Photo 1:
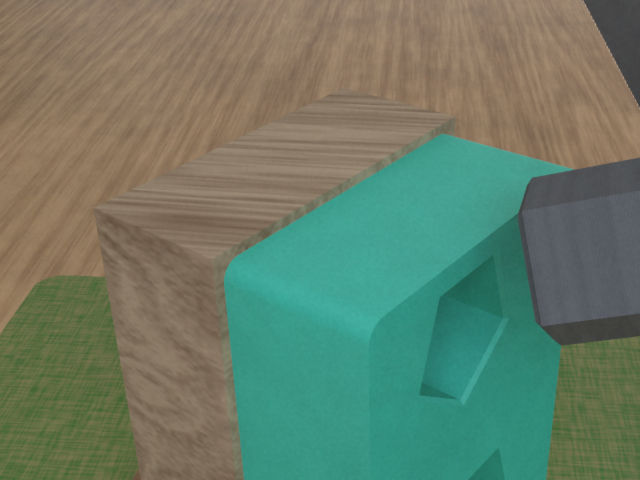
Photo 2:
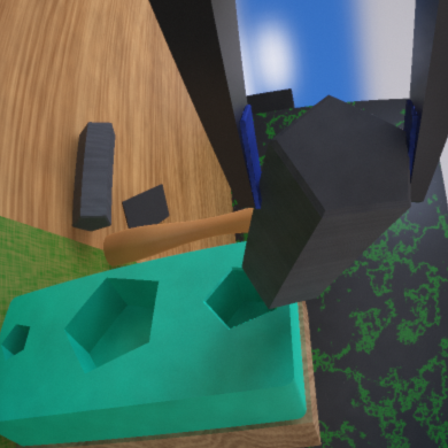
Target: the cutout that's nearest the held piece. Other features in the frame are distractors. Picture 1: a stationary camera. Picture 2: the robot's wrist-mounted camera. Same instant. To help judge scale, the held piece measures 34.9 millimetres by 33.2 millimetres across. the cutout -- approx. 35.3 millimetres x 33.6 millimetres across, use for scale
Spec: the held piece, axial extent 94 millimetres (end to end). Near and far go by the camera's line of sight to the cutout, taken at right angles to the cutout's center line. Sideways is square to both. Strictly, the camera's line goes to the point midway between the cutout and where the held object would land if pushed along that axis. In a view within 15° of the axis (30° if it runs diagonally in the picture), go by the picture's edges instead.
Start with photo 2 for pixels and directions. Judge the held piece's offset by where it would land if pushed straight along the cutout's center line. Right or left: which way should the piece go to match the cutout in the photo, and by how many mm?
Left, 20.8 mm
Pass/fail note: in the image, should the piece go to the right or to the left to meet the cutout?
To the left
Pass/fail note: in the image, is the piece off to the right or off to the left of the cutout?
Off to the right
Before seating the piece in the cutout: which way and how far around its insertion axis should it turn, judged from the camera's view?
counterclockwise 6°
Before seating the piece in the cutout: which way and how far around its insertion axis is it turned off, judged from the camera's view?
clockwise 6°
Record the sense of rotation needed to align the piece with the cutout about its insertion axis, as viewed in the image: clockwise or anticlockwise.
anticlockwise
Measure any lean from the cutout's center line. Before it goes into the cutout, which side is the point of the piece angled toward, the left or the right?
It's angled toward the left.
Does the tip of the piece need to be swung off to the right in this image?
Yes.
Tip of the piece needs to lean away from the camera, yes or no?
No
